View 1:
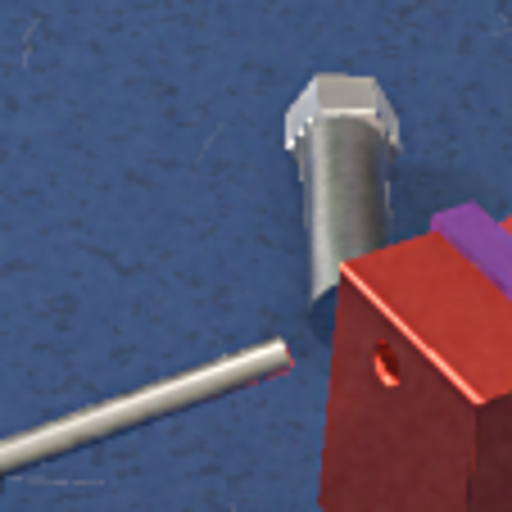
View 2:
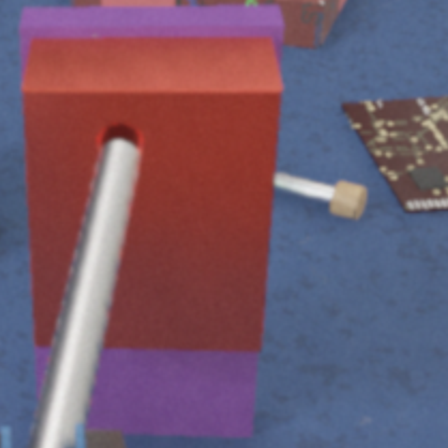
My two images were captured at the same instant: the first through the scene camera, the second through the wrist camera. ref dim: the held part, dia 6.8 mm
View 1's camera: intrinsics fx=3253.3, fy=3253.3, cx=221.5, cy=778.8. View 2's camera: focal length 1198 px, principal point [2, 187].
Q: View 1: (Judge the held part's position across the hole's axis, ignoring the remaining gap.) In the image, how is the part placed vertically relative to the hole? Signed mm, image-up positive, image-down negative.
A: +7.8 mm
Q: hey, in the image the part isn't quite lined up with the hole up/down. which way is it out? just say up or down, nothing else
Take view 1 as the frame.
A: up
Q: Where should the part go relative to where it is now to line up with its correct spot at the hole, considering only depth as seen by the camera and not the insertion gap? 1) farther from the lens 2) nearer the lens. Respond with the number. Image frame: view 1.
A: 1
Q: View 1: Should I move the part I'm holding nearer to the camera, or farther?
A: I should move it farther.
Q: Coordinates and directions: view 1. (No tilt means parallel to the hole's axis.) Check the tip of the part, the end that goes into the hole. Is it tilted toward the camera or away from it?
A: Toward the camera
